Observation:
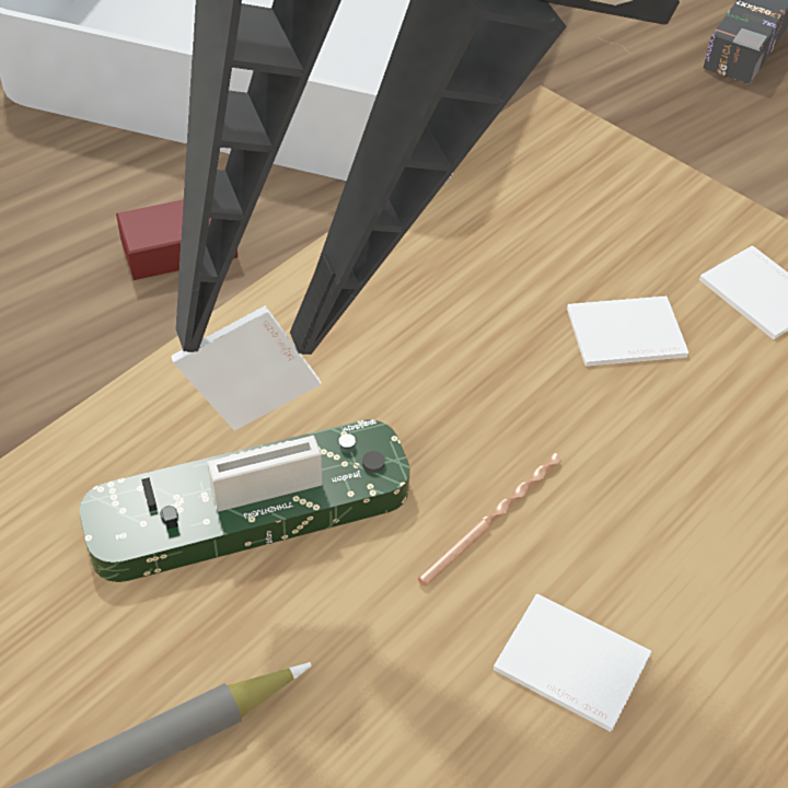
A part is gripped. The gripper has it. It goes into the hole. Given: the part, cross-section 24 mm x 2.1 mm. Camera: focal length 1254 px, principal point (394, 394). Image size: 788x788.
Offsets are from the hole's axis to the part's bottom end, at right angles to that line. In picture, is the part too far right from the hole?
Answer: Yes
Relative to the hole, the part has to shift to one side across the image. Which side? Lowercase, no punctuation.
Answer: left
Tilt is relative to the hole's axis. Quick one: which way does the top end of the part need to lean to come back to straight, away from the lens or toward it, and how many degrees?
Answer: Away from the lens, 6°
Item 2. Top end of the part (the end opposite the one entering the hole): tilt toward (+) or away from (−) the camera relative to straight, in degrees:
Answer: 6°
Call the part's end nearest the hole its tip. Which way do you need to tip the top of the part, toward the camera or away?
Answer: away
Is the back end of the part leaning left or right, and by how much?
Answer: Left, 21°
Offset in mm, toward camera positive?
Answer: 2 mm
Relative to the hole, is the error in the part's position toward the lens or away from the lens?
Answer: Toward the lens
